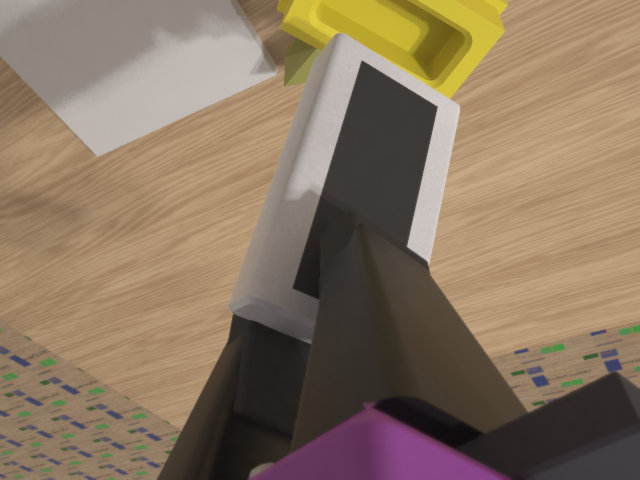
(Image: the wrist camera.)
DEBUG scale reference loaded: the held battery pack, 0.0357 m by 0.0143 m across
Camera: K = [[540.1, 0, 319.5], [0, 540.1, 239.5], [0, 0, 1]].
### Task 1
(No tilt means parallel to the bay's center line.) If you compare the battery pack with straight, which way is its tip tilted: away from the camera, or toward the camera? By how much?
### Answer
Toward the camera, 18 degrees
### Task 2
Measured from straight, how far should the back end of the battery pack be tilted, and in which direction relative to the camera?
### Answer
18°, toward the camera
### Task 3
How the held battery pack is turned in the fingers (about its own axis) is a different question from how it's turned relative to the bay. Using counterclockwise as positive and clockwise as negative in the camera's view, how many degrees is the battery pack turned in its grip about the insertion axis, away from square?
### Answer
+10°
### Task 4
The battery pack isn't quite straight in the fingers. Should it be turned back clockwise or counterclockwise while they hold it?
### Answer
It should be turned back clockwise, 10 degrees.
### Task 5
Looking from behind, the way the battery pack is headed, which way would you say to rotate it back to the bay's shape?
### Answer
Counterclockwise.
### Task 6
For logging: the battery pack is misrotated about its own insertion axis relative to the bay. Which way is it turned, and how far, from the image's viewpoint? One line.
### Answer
clockwise 3 degrees
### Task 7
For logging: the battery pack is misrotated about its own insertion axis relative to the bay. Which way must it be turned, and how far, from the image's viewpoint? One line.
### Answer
counterclockwise 3 degrees
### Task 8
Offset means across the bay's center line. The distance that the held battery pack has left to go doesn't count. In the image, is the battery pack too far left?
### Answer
Yes
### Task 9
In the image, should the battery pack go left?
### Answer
No
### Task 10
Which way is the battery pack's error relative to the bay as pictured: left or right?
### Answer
Left
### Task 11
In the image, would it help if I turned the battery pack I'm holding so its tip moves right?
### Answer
No
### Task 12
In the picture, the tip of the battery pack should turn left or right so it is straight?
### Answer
left
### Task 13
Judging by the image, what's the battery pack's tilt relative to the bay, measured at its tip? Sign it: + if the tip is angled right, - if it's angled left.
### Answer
14°
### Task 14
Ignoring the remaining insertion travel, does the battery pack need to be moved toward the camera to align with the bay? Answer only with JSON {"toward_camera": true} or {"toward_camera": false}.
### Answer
{"toward_camera": true}
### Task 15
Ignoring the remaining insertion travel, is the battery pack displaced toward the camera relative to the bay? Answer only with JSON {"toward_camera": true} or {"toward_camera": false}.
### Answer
{"toward_camera": false}
